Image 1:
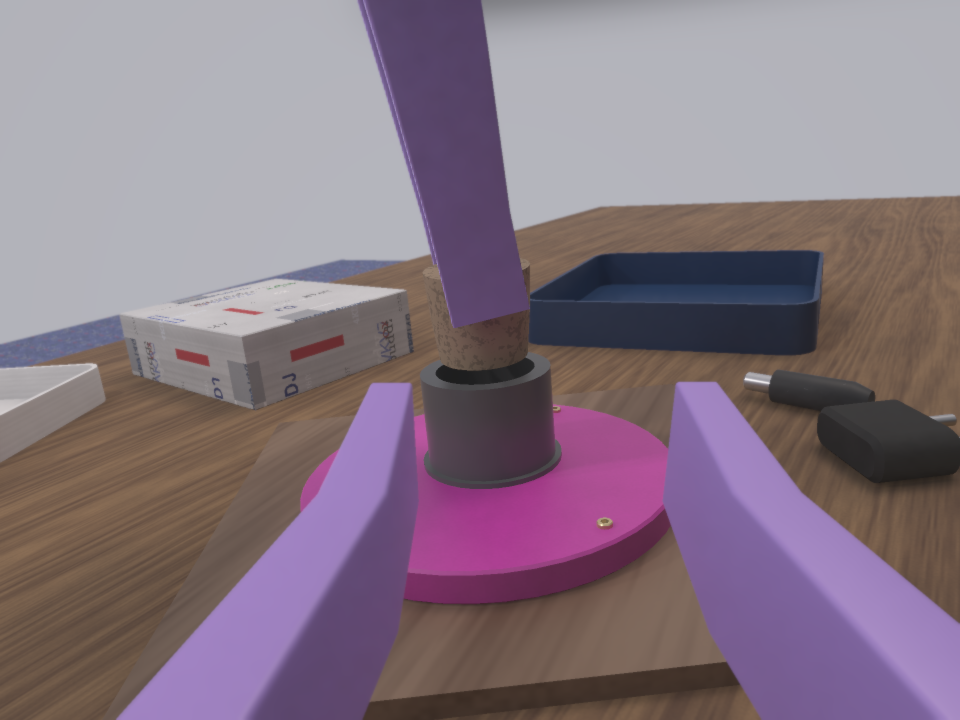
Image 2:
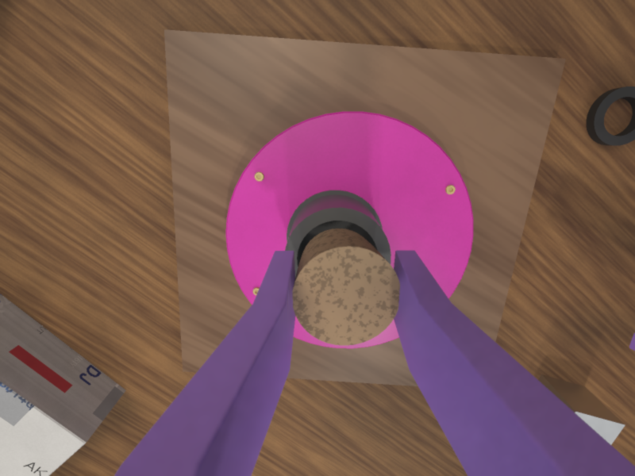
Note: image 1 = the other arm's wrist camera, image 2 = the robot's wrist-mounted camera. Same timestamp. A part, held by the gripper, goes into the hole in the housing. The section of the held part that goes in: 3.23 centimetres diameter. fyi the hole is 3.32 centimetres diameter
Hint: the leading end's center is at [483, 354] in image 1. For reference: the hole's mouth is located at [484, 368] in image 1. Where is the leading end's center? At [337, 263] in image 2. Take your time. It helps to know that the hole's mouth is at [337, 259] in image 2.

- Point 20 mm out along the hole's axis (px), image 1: [479, 309]
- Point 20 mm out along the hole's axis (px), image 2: [340, 279]
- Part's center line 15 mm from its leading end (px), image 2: [341, 279]
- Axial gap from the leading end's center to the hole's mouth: 5 mm
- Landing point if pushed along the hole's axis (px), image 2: [337, 259]
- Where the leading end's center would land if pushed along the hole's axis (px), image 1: [485, 368]

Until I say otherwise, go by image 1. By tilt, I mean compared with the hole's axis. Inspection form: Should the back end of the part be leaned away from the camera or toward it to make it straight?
The back end should be leaned 2.8° away from the camera.

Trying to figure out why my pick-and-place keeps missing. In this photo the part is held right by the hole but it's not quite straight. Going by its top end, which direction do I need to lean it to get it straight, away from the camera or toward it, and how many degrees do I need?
Away from the camera, 2.8°

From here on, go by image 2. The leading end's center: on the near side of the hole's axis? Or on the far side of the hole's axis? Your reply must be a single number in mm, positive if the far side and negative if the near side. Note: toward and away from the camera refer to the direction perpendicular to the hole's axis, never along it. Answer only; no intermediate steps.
0

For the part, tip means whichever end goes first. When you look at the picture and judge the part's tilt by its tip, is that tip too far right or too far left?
The tip is too far left.

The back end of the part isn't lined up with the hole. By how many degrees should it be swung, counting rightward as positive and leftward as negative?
-2.7°
